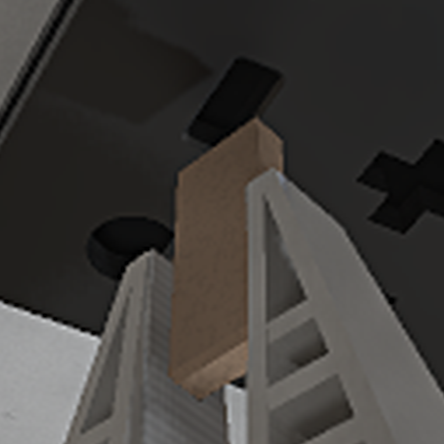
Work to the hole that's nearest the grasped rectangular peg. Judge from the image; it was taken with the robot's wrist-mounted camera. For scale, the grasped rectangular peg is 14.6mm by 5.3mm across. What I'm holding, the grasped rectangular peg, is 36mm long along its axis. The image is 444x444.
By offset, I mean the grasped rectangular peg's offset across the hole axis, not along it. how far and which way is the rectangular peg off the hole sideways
0.9 mm left
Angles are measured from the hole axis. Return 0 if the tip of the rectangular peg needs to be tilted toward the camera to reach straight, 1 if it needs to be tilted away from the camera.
0
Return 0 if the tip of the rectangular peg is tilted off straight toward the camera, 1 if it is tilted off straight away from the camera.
1
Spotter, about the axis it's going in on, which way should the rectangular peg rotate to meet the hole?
Counterclockwise
